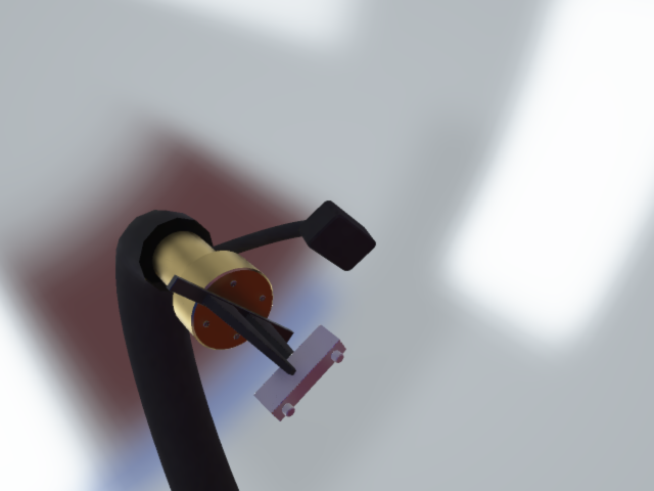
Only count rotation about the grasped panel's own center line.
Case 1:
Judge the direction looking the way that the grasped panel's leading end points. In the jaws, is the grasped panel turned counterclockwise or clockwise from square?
Counterclockwise
